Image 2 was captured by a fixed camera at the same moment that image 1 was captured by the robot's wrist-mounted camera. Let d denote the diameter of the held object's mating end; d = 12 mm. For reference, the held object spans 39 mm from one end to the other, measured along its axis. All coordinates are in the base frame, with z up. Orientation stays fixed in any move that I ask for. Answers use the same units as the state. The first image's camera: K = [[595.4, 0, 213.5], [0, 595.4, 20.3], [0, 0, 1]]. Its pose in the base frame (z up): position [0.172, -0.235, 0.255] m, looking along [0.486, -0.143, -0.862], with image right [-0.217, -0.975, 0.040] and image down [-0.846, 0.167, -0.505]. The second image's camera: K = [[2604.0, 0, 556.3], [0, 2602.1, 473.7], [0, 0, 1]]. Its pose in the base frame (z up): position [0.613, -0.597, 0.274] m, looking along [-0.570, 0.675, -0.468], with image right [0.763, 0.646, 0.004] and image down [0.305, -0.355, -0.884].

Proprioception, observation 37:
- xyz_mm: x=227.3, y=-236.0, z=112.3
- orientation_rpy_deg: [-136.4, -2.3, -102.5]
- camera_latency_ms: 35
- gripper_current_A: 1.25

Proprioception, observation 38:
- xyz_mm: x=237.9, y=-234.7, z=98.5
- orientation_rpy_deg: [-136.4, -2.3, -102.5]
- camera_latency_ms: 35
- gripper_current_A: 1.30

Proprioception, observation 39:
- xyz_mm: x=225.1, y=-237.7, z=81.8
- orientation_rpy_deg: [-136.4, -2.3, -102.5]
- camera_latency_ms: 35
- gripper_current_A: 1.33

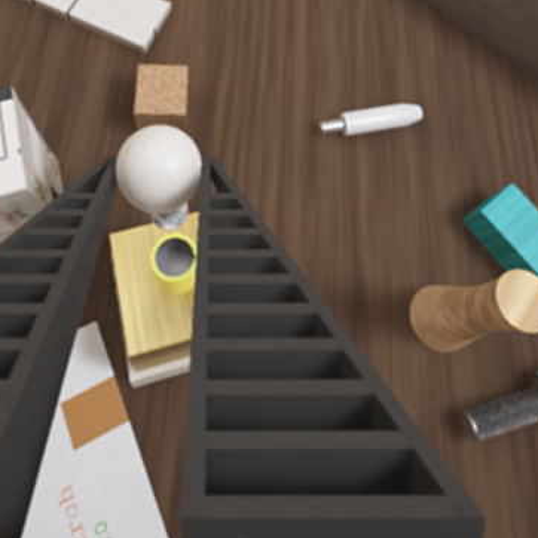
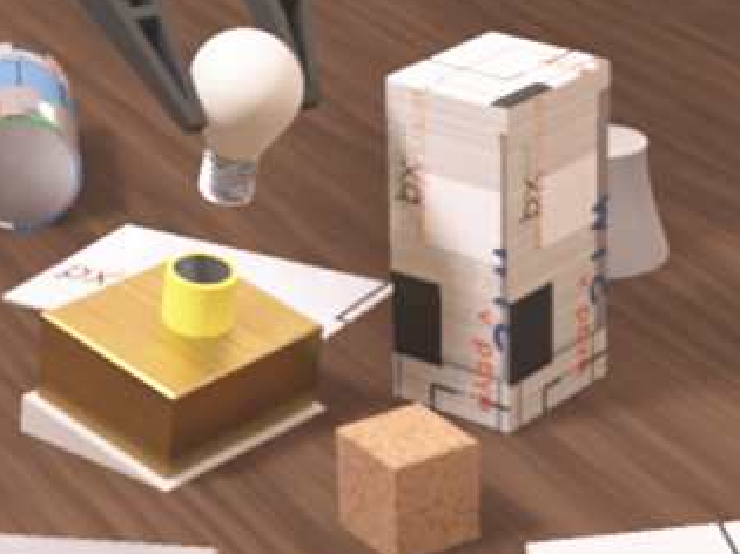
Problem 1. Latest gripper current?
1.33 A
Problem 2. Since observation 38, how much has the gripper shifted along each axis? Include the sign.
x=-12.8, y=-3.0, z=-16.7
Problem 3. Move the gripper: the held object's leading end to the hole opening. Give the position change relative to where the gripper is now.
x=-9.7, y=0.7, z=-21.3
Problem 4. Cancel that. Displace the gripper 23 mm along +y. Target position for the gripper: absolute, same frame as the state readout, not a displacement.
x=225.1, y=-214.7, z=81.8
